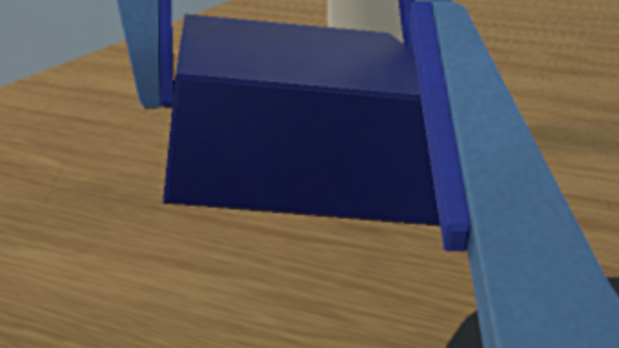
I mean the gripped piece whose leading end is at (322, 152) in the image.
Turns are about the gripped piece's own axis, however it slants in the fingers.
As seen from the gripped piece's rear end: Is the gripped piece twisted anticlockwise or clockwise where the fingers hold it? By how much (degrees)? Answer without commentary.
8.4° anticlockwise
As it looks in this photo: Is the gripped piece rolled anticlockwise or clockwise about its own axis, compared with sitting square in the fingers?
Clockwise
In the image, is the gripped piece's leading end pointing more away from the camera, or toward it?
Toward
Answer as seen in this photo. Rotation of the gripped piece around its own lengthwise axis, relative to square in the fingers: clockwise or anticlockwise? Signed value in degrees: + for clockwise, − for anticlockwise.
8.4
